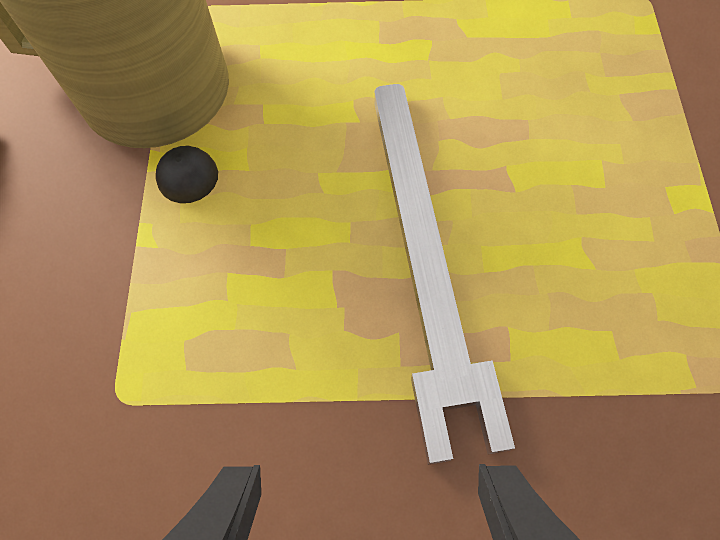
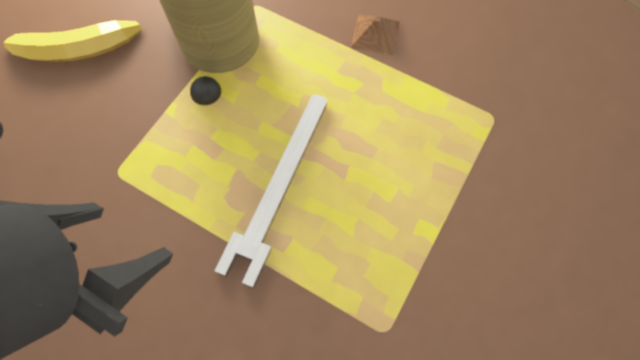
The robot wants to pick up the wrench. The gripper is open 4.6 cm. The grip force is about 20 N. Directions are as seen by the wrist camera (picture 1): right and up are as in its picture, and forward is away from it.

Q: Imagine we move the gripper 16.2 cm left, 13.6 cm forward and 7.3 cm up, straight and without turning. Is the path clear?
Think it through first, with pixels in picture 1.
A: Path of the gripper's tip: (369, 478) to (1, 205)
Height above the table: 11.6 cm to 2.2 cm
Nothing is in the way.
Answer: Yes.
